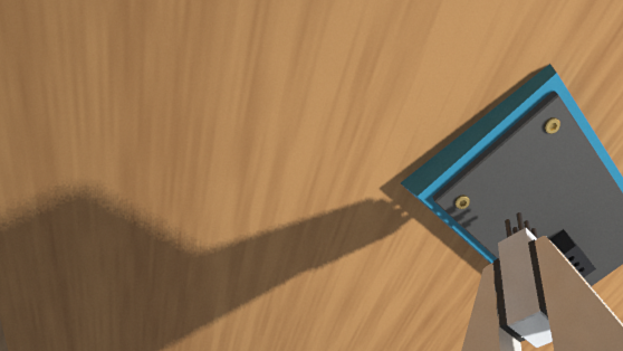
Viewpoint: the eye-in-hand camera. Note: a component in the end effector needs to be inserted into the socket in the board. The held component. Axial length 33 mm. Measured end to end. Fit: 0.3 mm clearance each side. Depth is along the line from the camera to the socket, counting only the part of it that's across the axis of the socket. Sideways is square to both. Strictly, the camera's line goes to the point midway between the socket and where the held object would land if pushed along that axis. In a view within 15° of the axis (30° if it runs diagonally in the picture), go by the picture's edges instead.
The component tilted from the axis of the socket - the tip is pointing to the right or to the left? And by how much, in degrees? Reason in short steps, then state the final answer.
Tip at (520, 225)
30 mm back along its center line: (536, 320)
If it were straight, that would be at (571, 305)
The difference has a component of 37.9 px to the left
At about 4.7 px/mm, that's 37.9 / 4.7 = 8.1 mm
Its back end leans asin(8.1 / 30) = 16° that way, so its tip points to the right
=> right, 16°
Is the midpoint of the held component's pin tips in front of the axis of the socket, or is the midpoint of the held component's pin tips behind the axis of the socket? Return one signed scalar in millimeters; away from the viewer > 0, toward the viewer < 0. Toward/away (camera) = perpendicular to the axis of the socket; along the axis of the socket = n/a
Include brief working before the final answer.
Tip at (520, 225), socket at (571, 268)
Gap along the axis ≈ 6.2 mm
Pushed straight in, it lands at (512, 212)
Its miss has a component of 78.9 px toward the viewer
Scale that way ≈ 2.44 px/mm
Offset = 78.9 / 2.44 = 32.3 mm
=> -32.3
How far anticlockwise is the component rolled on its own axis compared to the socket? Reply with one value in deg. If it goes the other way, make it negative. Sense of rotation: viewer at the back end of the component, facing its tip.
+1
